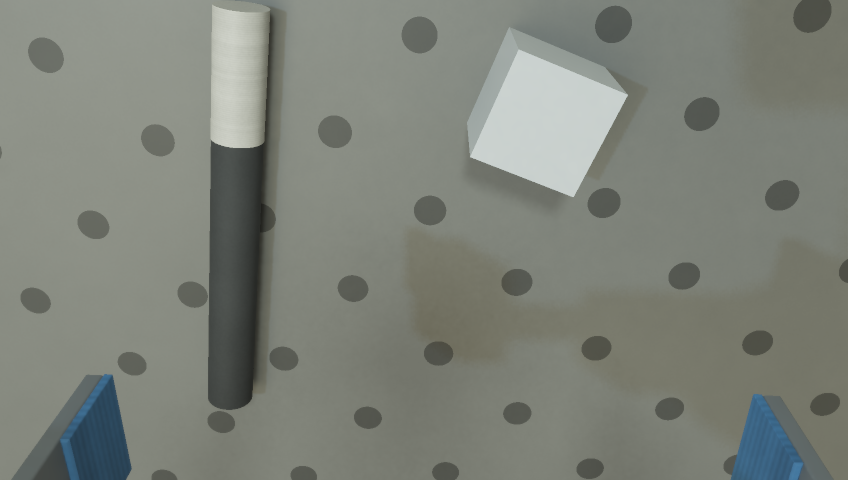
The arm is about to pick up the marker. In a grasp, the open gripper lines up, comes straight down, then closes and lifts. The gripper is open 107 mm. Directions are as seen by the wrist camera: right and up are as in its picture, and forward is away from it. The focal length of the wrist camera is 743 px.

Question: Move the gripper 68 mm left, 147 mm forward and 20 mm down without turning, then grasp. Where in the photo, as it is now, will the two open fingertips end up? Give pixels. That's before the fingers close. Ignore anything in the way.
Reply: (101, 380) and (387, 389)

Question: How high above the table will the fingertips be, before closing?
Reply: 5 mm

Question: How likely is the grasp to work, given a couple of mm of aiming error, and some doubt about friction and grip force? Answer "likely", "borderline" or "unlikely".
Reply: likely

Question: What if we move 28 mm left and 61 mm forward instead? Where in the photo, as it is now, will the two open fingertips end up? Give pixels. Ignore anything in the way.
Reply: (109, 364) and (526, 376)

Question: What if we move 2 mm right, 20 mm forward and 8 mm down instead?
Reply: (176, 436) and (708, 453)

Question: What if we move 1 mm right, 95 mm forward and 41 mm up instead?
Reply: (254, 209) and (610, 219)

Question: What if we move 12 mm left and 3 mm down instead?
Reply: (53, 440) and (668, 460)
